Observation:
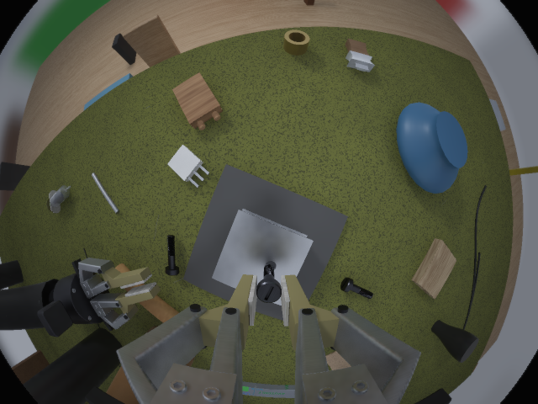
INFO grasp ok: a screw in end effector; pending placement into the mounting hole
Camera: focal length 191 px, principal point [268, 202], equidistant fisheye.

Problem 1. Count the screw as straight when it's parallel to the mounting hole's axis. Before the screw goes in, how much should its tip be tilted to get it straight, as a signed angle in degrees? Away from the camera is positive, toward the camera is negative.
+2.2°
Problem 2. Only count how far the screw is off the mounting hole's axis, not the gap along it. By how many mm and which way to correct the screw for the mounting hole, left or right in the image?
1.5 mm right
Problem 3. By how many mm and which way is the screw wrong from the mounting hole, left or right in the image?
1.5 mm left
